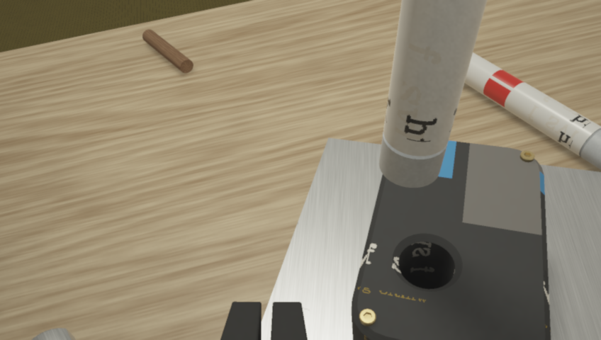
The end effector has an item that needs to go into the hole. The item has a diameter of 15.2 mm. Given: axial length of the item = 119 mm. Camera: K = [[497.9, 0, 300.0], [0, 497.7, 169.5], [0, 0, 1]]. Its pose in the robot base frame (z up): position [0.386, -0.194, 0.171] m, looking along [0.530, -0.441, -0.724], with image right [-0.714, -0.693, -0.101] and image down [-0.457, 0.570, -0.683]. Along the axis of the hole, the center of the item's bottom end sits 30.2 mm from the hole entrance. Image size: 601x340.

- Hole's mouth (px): x=426, y=261
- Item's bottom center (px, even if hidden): x=408, y=167
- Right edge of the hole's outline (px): x=455, y=265
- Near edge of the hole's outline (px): x=424, y=285
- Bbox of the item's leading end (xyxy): [382, 149, 435, 187]
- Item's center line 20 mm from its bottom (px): x=421, y=106
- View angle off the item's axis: 44°
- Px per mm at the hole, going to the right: 3.6
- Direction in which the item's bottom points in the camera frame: [0.02, 0.68, 0.73]
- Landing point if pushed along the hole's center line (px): x=403, y=237
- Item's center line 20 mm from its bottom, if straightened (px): x=413, y=106
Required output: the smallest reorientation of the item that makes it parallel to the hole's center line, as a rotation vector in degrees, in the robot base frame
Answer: [-3, 4, 0]
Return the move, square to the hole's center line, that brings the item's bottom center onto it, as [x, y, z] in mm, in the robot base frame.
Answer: [-10.0, 2.4, 0.0]
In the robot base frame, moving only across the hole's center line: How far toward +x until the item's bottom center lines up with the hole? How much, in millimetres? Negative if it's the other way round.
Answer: -10
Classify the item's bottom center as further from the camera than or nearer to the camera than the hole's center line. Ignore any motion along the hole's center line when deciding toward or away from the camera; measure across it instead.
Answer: Further
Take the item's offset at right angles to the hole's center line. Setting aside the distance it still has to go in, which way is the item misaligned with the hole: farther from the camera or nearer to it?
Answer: Farther
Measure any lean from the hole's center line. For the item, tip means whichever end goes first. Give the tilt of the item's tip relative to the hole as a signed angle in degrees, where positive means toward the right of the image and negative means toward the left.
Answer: -5°
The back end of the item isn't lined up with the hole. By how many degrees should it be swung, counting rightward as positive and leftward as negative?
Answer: -5°
